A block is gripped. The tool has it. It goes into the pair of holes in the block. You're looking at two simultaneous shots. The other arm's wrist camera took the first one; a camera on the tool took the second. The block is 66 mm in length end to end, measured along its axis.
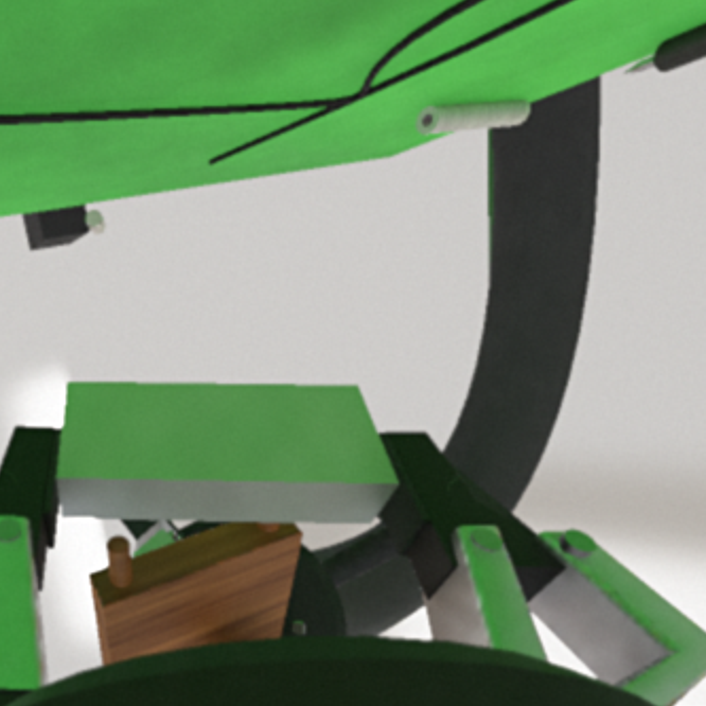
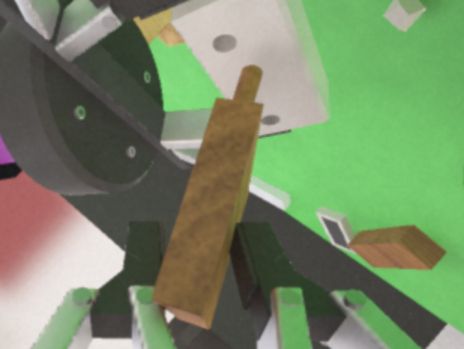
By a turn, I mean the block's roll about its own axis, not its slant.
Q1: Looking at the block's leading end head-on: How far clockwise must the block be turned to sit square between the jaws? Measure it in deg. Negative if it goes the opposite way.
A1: -14
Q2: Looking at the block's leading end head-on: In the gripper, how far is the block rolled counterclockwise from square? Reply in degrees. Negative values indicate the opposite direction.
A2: -14
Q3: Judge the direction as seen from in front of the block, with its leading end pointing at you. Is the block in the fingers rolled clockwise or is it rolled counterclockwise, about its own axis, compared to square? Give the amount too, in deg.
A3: 14 degrees clockwise
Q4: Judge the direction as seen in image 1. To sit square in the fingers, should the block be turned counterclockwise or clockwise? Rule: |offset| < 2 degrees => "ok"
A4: Counterclockwise
